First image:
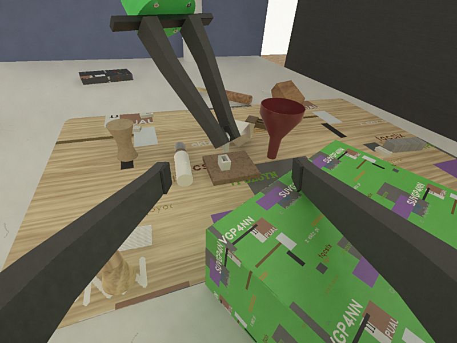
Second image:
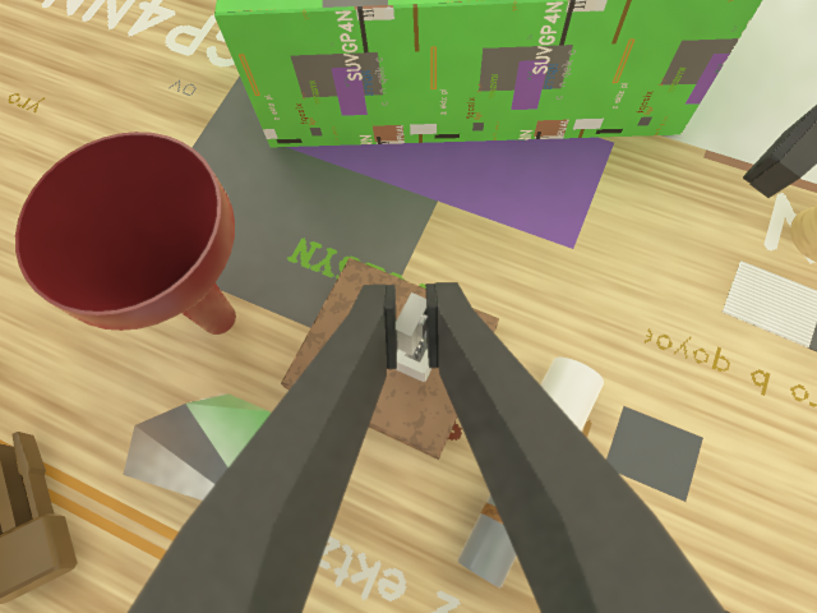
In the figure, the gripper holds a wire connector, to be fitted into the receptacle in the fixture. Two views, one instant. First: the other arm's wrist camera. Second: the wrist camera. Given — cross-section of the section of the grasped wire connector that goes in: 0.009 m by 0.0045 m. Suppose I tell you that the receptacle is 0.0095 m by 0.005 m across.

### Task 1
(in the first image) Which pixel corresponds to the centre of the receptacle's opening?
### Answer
(224, 158)
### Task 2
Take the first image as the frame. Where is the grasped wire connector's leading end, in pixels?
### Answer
(225, 150)
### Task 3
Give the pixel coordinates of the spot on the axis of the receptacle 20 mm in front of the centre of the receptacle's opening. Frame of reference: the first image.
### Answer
(225, 142)
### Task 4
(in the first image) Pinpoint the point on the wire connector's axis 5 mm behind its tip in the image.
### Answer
(225, 146)
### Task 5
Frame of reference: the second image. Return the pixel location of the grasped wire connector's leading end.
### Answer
(412, 338)
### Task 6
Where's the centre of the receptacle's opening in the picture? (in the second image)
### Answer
(419, 344)
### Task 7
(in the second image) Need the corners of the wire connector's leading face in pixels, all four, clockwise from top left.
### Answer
(411, 321), (426, 327), (412, 356), (397, 349)
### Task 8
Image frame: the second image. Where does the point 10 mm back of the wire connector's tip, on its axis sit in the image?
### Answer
(411, 325)
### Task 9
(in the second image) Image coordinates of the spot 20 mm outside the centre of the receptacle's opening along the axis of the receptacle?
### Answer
(416, 321)
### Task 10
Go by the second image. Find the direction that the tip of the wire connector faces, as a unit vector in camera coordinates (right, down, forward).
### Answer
[0.02, 0.37, 0.93]
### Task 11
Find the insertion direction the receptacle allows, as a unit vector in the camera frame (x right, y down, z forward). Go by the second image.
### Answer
[0.05, 0.35, 0.93]
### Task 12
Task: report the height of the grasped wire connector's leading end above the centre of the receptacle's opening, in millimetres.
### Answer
9
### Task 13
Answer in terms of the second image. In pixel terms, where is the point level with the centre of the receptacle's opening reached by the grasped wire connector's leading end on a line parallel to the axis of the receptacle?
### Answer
(413, 348)
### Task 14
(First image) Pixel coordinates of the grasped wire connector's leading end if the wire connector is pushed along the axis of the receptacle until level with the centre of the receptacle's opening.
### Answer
(224, 157)
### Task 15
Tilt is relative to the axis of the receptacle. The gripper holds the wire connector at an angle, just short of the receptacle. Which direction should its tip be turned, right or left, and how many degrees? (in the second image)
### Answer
Right, 2 degrees
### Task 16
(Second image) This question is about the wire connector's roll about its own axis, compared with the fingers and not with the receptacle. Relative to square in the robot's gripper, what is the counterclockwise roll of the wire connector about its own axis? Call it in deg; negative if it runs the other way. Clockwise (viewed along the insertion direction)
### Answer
-28
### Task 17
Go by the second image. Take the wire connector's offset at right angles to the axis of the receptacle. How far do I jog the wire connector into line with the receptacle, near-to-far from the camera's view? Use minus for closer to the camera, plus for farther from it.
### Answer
+1 mm
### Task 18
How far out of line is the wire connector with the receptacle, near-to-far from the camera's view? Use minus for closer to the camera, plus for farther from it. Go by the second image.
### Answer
-1 mm
